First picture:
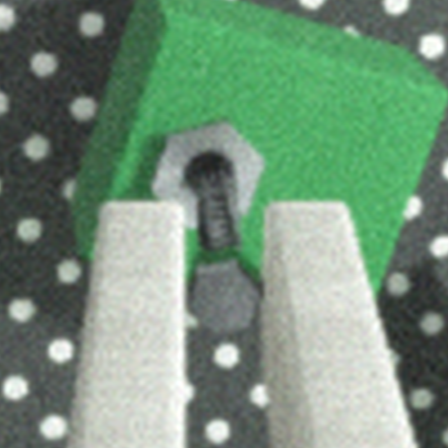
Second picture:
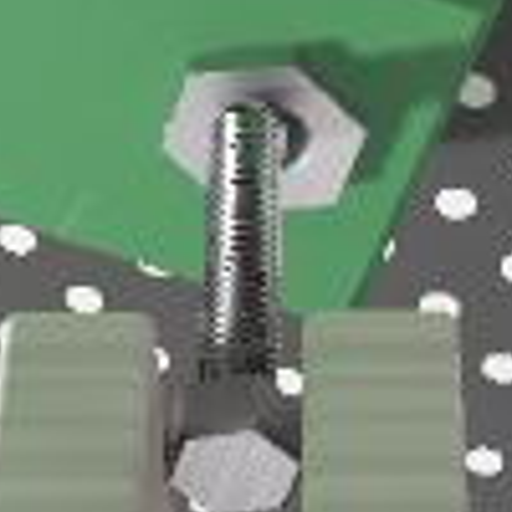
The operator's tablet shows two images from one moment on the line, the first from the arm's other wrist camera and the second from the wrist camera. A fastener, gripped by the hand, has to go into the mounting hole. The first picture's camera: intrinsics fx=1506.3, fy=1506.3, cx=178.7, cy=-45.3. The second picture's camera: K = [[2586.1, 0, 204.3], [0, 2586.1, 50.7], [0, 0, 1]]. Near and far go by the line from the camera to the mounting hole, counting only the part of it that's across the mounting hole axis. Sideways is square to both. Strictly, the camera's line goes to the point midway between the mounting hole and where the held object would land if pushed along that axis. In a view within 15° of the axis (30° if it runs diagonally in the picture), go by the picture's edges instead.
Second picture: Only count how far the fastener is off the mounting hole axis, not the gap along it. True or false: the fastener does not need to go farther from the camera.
False
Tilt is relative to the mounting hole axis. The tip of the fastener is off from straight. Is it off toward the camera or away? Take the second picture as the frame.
away
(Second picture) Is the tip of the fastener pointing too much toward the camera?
No
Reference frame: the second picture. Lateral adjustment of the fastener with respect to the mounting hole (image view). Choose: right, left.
Right
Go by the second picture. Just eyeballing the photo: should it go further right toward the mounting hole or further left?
It should go further right.
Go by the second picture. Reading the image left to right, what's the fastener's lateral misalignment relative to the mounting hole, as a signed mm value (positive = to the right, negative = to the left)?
-1.3 mm
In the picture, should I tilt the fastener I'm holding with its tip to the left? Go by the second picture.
No
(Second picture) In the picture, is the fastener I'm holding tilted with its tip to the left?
Yes
